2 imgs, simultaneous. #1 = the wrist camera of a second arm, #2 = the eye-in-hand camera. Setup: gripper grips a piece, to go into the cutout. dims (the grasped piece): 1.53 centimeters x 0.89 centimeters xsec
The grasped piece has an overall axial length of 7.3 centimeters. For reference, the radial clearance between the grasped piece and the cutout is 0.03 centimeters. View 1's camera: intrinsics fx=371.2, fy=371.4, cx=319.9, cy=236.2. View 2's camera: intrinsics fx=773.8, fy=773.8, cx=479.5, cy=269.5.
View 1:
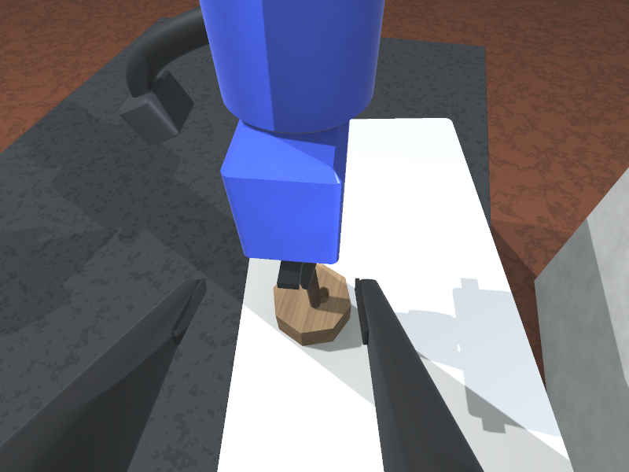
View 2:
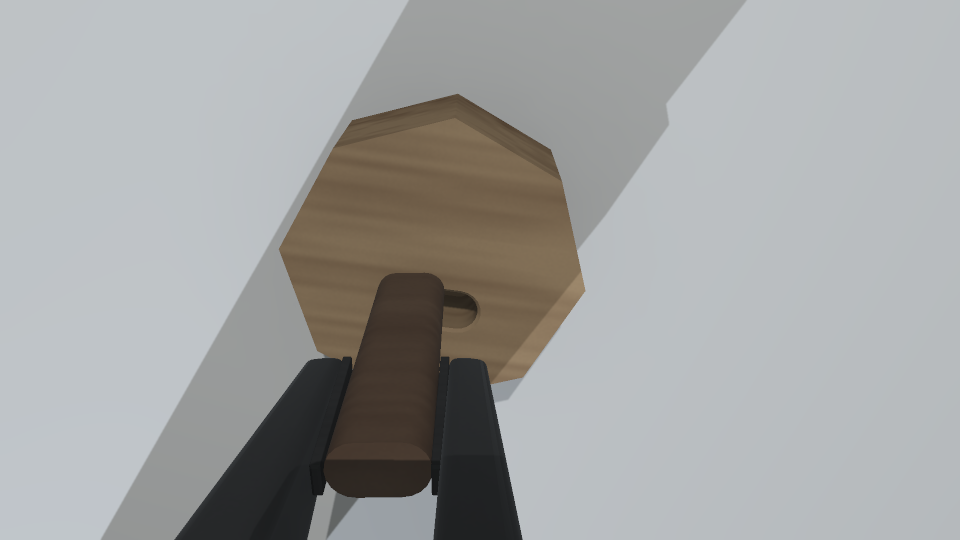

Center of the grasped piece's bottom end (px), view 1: (315, 300)
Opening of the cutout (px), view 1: (323, 294)
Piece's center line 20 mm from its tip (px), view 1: (313, 288)
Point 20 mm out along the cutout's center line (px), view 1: (322, 282)
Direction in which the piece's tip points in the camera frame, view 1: [0.10, 0.63, 0.77]
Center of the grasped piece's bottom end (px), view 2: (411, 291)
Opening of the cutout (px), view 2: (443, 310)
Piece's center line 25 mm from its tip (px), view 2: (403, 334)
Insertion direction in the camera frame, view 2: [0.00, -0.39, 0.92]
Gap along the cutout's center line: 2.1 mm
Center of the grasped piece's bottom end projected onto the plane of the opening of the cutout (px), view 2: (412, 287)
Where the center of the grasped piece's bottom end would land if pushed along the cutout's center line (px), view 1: (315, 301)

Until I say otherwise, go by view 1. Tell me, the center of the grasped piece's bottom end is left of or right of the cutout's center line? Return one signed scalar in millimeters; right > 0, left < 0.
-6.9

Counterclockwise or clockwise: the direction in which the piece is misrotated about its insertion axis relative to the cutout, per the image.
counterclockwise

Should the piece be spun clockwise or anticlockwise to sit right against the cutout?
clockwise

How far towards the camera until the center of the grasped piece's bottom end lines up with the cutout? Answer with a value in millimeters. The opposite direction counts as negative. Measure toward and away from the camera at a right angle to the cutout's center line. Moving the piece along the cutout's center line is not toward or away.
-6.4

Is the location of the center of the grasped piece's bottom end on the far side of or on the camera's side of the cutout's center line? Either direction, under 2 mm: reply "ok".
Camera's side

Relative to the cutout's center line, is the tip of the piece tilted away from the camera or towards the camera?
Towards

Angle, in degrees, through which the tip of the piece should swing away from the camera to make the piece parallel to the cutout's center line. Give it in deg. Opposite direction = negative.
2

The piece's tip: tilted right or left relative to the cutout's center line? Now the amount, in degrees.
4° right

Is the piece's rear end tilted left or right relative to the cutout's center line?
Left

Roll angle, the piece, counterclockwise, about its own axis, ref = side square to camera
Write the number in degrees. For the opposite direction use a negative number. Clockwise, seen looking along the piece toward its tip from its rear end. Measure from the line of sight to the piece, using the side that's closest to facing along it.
-17

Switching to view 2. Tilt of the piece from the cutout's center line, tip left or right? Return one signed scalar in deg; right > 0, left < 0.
0
